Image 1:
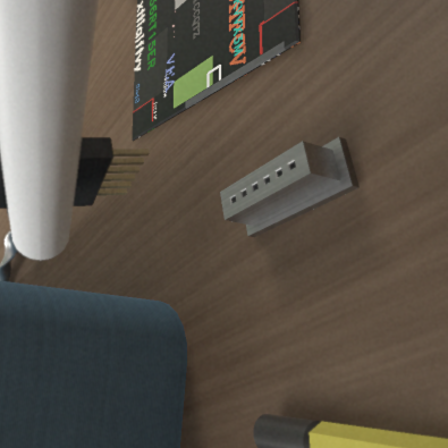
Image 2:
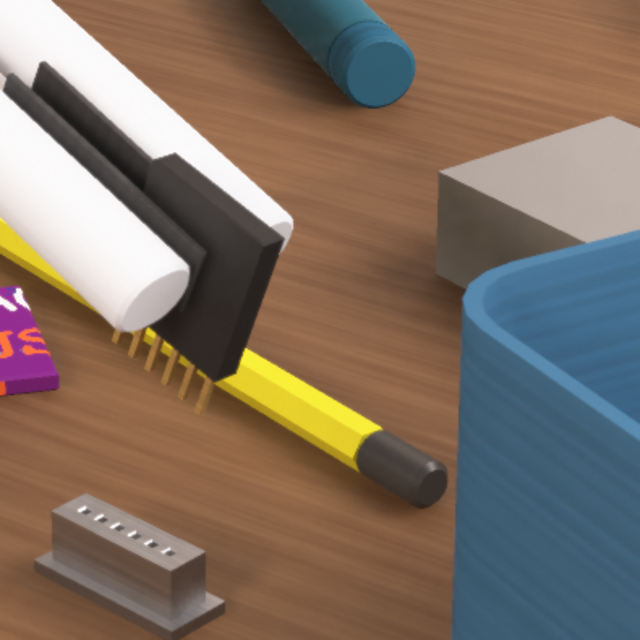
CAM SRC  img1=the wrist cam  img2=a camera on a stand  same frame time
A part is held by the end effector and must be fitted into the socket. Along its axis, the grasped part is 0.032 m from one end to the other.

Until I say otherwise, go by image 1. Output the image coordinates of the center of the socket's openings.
[260, 183]
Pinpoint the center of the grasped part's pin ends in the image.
[136, 173]
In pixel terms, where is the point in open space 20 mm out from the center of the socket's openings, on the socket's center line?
[186, 165]
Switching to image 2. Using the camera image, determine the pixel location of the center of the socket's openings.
[127, 531]
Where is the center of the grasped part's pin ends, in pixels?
[157, 376]
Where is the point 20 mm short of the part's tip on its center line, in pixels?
[195, 266]
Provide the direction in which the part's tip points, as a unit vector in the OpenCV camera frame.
[-0.23, 0.81, 0.54]
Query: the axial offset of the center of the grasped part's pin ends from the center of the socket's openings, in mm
28.1
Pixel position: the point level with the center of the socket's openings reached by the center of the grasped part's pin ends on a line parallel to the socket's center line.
[159, 544]
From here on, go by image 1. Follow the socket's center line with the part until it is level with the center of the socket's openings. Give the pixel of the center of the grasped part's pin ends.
[241, 196]
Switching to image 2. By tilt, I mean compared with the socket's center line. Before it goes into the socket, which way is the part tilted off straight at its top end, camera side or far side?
Camera side
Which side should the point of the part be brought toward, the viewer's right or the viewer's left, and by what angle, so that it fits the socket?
The viewer's right, 16°
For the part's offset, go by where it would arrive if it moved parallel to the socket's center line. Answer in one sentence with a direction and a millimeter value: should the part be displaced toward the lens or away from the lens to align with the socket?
It should be displaced 4.0 mm away from the lens.
